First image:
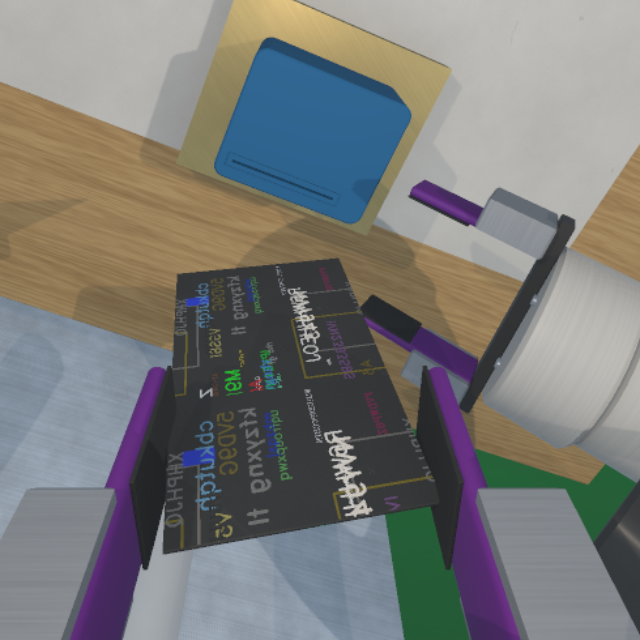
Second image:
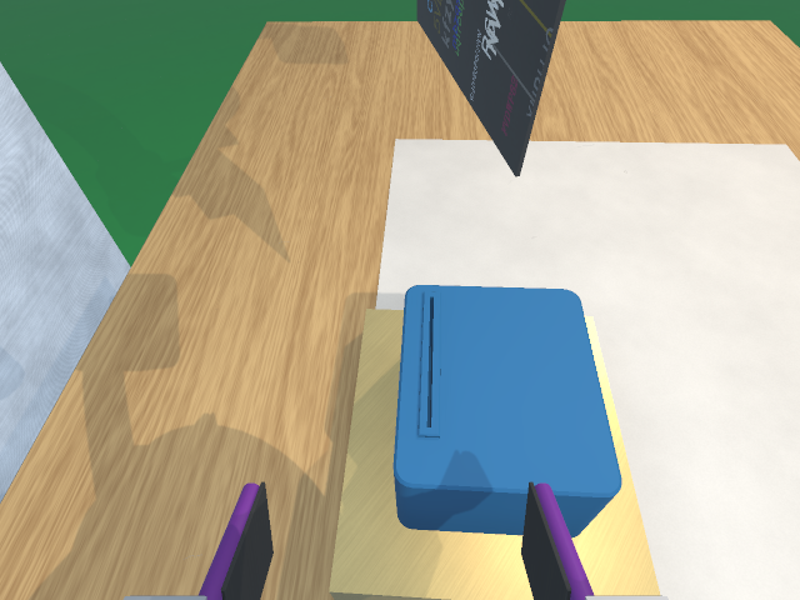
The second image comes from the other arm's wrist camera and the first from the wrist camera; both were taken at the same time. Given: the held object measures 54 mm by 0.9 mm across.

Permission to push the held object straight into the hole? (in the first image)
Not yet. Swing the held object's rear end 11 deg left and 3 deg towards the camera, pivoting on its tip. Twist it 23 deg clockwise, as seen from its rear end. Shift the held object 5.6 mm right and 6.0 mm away from the camera. Then push it straight in.
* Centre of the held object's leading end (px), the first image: (259, 266)
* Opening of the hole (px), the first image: (283, 180)
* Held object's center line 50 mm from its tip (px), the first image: (281, 381)
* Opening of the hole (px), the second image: (430, 355)
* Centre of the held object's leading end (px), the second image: (462, 89)
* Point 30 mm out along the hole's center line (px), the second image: (433, 301)
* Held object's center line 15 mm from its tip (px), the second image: (468, 21)
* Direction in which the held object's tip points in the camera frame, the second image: [0.03, 0.49, 0.87]
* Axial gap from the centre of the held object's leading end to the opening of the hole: 93.4 mm
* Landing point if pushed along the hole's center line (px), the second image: (442, 339)
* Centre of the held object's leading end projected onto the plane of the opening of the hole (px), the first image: (273, 168)

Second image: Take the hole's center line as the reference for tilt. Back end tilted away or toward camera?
toward

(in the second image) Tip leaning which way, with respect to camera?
Away from the camera.
